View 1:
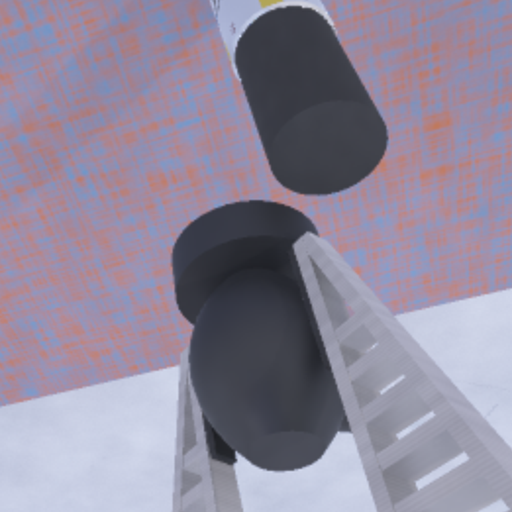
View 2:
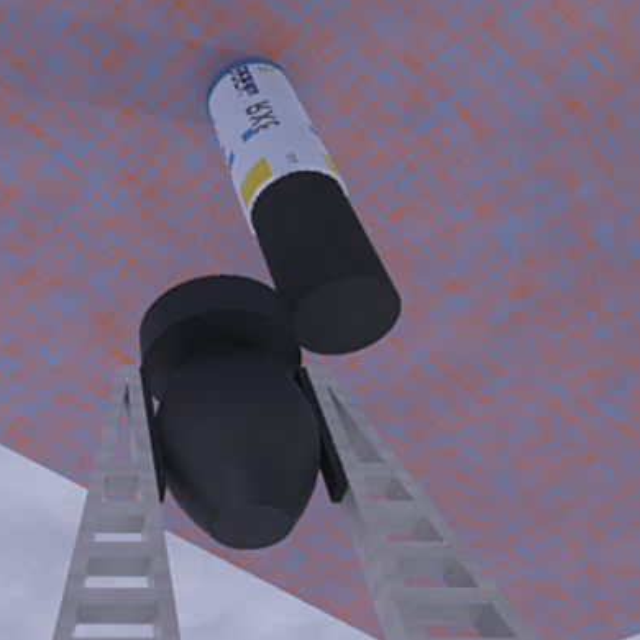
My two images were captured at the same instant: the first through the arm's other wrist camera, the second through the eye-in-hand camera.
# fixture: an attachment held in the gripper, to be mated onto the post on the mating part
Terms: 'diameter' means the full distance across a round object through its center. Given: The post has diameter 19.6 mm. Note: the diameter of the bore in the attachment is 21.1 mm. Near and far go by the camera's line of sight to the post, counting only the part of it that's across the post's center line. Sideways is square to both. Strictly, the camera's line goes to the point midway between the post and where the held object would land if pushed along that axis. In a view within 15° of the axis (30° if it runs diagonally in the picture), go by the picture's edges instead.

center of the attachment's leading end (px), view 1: x=244, y=254
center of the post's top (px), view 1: x=327, y=150
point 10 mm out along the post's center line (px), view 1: x=344, y=186
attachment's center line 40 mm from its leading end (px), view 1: x=284, y=446
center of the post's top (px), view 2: x=345, y=317
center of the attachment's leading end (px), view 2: x=214, y=331
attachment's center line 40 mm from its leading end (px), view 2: x=250, y=522
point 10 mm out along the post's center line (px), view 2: x=362, y=356
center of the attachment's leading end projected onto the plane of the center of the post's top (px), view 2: x=211, y=321
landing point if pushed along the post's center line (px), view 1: x=242, y=244

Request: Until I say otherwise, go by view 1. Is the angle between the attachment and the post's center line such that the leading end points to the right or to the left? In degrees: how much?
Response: right, 2.3 deg

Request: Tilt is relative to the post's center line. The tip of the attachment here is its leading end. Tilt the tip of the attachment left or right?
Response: Left

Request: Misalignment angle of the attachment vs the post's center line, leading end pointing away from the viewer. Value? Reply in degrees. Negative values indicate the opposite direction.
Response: -1.6

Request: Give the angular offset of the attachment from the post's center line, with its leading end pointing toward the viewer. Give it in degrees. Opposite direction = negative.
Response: 1.6

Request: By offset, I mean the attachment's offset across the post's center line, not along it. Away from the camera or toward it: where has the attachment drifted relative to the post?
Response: Away from it

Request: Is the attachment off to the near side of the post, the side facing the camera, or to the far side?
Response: far

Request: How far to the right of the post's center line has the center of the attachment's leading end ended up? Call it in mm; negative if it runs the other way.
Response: -19.0

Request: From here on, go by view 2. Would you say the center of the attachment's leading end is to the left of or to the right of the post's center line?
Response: left

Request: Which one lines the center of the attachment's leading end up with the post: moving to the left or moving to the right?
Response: right
